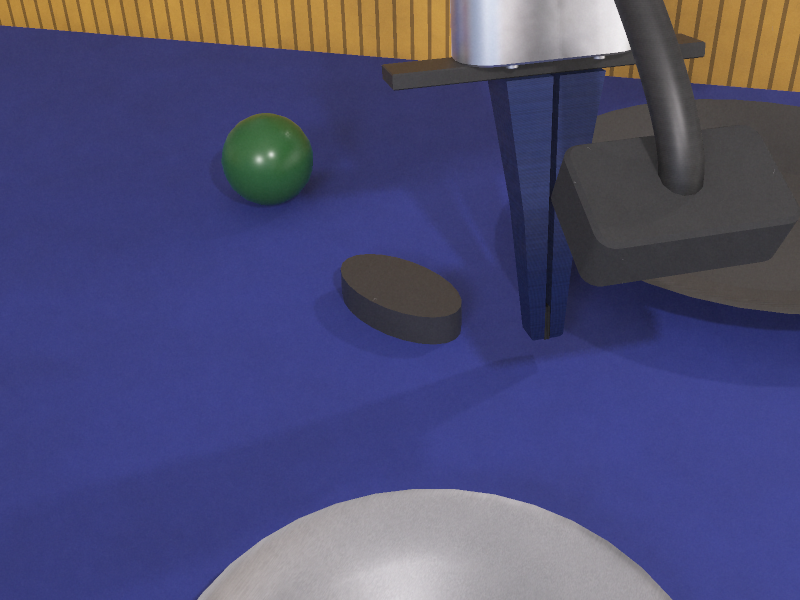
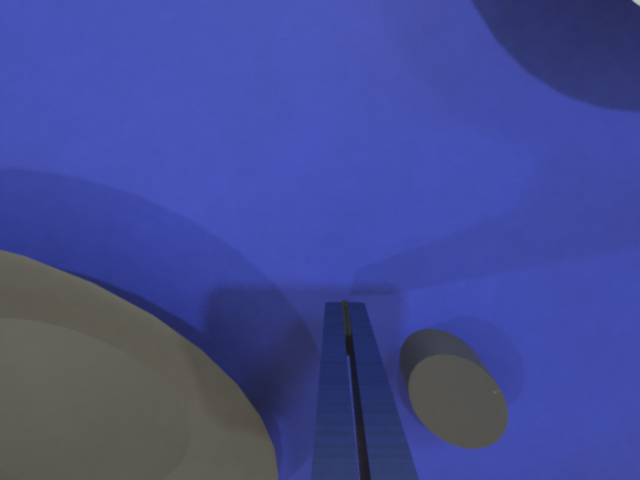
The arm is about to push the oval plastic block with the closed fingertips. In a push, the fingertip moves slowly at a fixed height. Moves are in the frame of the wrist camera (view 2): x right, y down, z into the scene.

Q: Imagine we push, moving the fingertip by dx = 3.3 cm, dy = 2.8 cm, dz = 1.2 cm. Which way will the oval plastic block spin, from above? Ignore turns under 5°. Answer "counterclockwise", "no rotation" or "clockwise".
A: no rotation

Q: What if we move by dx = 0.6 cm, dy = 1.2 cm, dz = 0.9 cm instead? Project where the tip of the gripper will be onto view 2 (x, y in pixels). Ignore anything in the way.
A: (355, 333)
